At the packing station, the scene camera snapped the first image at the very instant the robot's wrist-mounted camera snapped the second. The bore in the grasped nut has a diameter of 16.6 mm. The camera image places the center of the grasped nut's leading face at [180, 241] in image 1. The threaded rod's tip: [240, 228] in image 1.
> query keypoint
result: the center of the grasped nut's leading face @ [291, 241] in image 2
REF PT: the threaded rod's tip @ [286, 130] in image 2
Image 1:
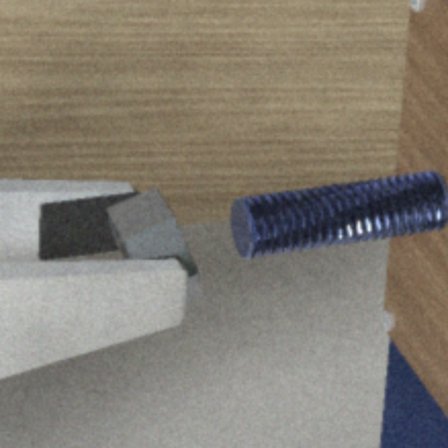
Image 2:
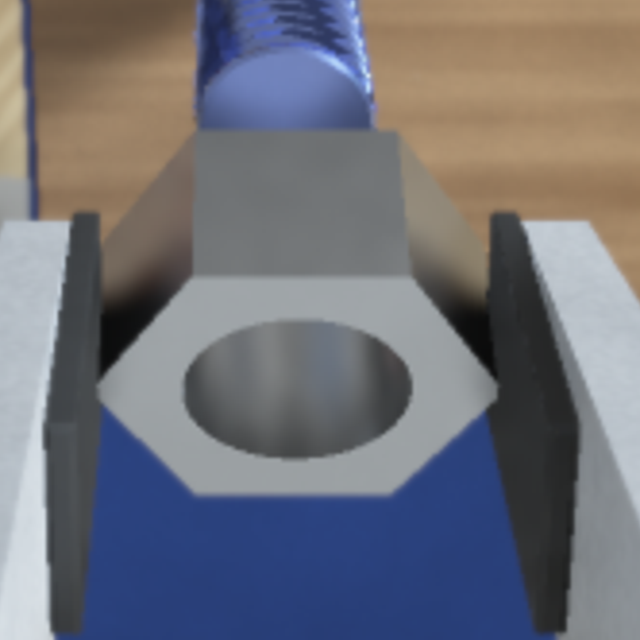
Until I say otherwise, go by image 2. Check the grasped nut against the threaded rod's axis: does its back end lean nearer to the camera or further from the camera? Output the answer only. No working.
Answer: Further
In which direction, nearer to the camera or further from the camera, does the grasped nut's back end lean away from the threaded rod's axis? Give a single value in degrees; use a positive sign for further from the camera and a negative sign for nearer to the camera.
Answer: 19
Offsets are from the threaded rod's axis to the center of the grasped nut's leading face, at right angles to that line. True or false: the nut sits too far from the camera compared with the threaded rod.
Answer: True
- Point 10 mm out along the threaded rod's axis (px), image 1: [202, 234]
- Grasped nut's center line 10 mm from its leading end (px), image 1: [143, 257]
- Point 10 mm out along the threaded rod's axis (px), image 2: [289, 190]
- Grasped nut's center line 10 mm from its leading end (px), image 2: [295, 349]
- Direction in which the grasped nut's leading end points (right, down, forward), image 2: [0.00, -0.62, 0.79]
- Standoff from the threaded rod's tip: 15.7 mm
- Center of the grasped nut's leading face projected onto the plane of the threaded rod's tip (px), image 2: [285, 142]
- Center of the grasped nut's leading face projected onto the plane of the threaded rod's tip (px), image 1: [239, 232]
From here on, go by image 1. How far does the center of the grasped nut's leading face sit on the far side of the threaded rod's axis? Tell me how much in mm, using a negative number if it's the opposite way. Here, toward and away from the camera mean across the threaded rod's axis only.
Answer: 0.6
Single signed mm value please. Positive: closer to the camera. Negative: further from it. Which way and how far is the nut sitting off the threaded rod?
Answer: -0.6
